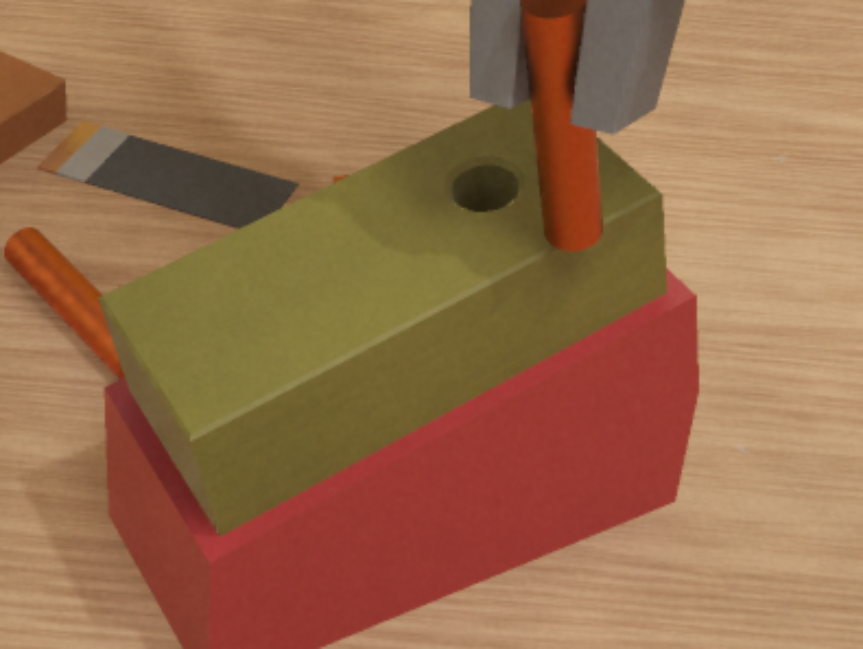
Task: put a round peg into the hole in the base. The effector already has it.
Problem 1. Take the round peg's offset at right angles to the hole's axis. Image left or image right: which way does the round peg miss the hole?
Image right

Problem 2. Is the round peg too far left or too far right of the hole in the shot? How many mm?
Right, 10.4 mm

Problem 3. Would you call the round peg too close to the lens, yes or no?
Yes

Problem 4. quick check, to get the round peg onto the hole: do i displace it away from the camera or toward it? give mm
away from the camera, 12.1 mm

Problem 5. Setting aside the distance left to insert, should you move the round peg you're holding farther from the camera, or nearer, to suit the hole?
Farther
